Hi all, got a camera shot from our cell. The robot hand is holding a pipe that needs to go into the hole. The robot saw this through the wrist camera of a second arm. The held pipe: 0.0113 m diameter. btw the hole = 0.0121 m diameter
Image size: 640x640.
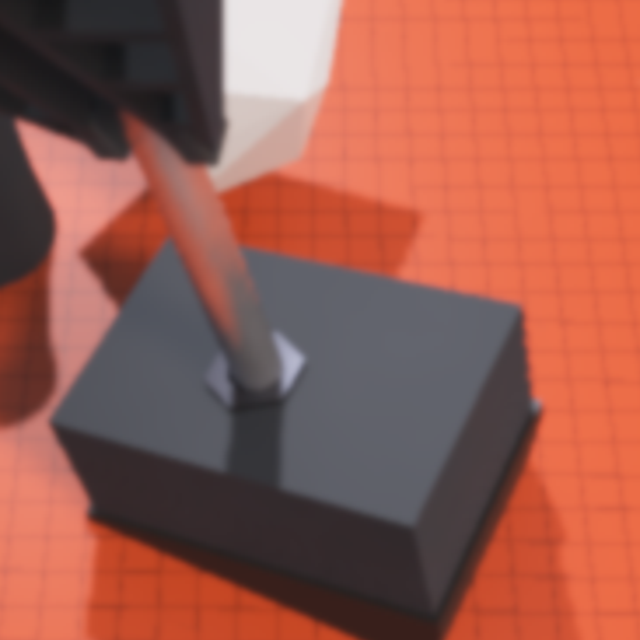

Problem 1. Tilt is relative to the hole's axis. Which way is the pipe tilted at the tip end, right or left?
Right
